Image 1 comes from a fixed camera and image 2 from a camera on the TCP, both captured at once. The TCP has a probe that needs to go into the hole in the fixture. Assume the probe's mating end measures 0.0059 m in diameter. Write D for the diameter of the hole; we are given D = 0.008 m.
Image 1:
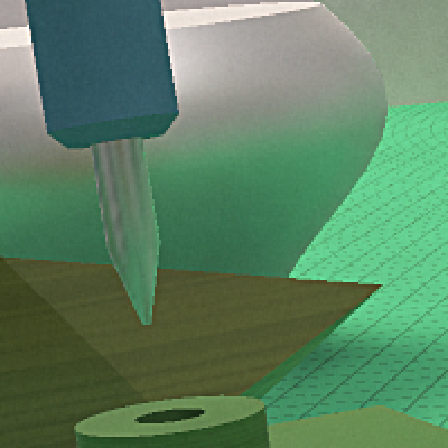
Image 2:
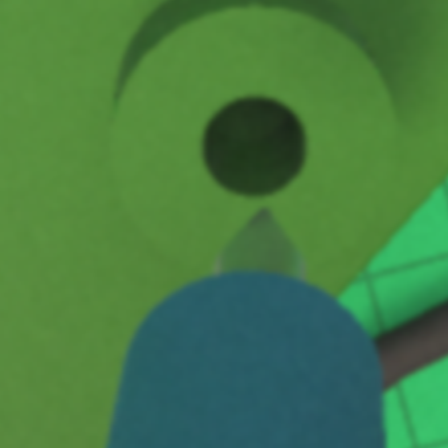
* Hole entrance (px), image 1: [170, 415]
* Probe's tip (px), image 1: [146, 324]
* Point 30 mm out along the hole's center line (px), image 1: [136, 150]
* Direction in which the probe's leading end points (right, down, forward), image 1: [0.16, 0.99, 0.06]
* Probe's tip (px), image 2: [264, 213]
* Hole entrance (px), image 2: [254, 146]
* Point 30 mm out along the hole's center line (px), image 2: [280, 304]
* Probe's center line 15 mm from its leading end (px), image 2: [256, 320]
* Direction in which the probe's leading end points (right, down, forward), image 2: [0.06, -0.36, 0.93]
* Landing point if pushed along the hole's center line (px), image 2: [256, 165]
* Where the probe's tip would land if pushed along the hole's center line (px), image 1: [158, 416]

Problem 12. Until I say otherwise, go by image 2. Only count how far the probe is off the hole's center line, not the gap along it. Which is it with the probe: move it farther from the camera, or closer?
Move it closer to the camera, 1.5 mm.

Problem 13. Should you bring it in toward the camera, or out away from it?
In toward the camera

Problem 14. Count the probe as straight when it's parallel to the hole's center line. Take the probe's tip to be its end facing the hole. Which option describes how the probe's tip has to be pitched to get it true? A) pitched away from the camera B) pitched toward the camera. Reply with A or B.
A

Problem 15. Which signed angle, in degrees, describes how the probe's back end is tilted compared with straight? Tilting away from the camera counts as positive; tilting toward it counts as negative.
+5°

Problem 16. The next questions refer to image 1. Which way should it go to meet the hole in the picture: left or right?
Right

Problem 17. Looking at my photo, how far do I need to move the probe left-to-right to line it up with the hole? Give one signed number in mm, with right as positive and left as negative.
+1.3 mm
